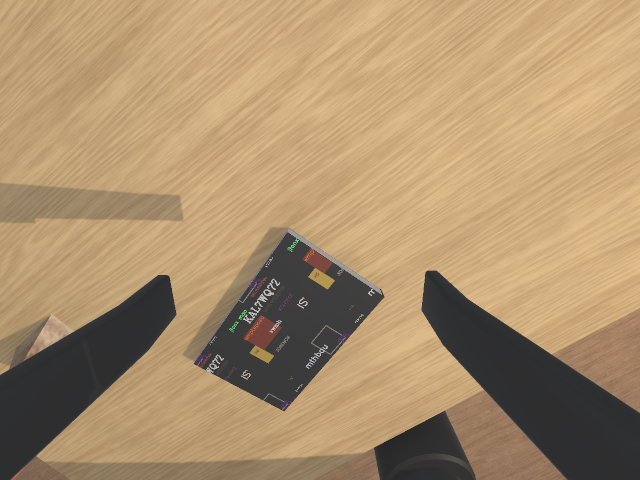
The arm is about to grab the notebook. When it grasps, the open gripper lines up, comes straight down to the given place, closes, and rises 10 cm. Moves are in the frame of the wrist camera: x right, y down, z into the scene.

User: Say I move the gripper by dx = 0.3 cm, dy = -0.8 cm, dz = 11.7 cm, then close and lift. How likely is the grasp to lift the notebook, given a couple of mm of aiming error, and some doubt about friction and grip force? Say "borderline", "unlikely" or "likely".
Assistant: unlikely
